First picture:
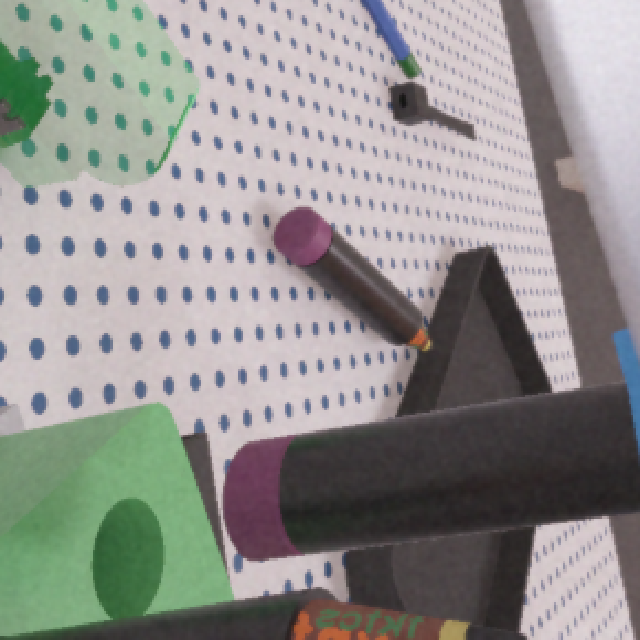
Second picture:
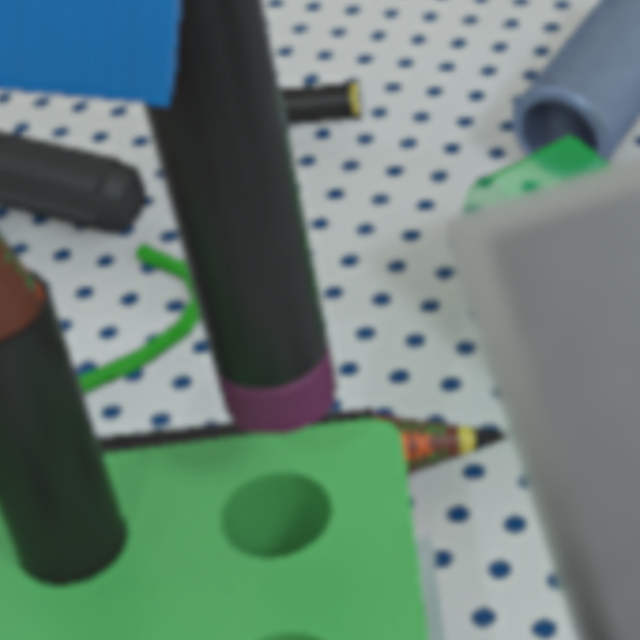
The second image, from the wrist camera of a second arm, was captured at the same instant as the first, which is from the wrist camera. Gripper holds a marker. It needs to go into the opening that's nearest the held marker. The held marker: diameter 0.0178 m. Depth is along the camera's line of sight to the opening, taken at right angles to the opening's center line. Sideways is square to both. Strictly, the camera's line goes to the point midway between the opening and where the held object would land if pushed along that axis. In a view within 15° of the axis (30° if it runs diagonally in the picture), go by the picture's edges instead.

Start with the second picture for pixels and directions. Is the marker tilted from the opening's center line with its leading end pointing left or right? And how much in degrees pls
Right, 1 degree
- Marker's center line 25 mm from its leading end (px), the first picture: (386, 480)
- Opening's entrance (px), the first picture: (129, 558)
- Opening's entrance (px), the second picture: (276, 514)
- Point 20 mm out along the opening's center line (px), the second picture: (257, 428)
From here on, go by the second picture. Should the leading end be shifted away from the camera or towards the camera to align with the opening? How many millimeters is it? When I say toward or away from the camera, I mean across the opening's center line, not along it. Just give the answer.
Towards, 3 mm
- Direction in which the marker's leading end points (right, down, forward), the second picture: [0.09, 0.71, 0.70]
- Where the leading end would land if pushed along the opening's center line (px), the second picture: (301, 493)
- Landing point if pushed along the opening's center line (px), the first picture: (136, 521)
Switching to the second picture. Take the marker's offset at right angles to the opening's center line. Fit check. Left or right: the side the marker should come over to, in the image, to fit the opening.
Left
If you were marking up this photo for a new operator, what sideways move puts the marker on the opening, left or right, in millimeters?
Left, 5 mm
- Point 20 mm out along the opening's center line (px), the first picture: (233, 540)
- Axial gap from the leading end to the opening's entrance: 22 mm
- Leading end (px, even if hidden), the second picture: (281, 396)
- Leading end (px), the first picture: (249, 500)
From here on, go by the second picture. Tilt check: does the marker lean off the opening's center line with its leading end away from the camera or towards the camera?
Away
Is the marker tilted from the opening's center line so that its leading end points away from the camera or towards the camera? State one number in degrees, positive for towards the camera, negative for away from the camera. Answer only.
-2
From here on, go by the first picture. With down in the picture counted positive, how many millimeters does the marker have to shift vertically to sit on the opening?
5 mm
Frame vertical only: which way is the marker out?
Toward the top
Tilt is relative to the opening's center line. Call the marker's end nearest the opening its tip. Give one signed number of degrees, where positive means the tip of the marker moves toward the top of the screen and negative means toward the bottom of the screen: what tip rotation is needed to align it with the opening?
-2
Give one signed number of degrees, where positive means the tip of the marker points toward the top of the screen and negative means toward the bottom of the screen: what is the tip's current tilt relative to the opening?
2
